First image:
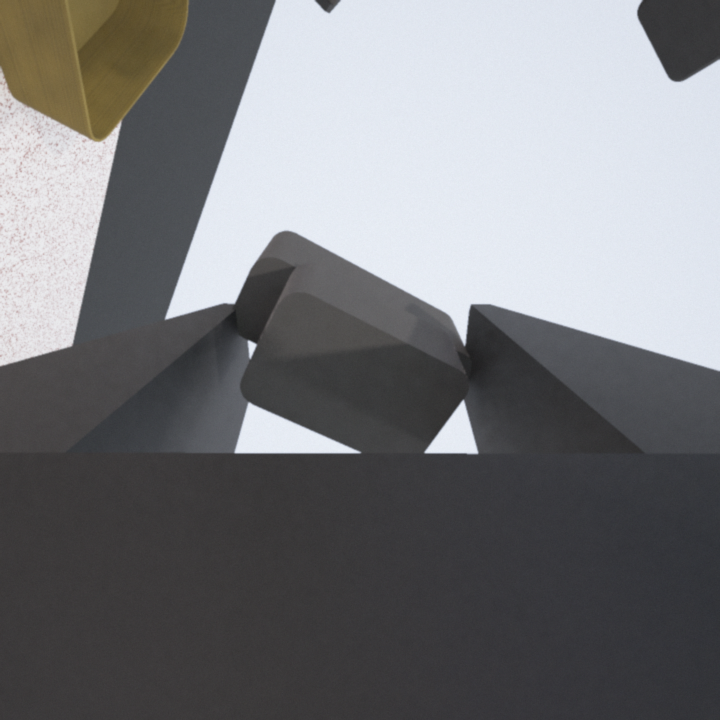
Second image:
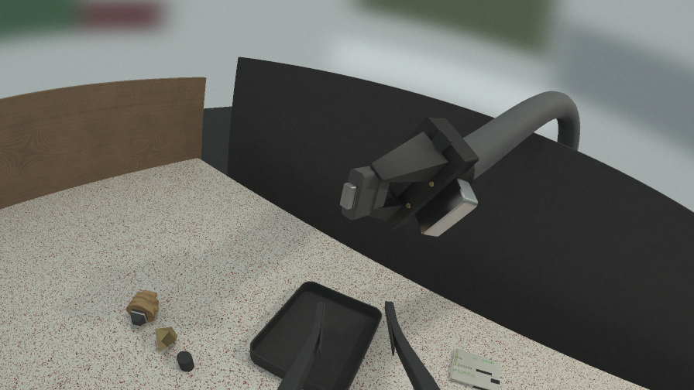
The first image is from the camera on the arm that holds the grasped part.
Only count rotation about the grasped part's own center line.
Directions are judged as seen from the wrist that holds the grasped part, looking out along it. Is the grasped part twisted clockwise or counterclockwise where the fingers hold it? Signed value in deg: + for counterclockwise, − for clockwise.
-28.3
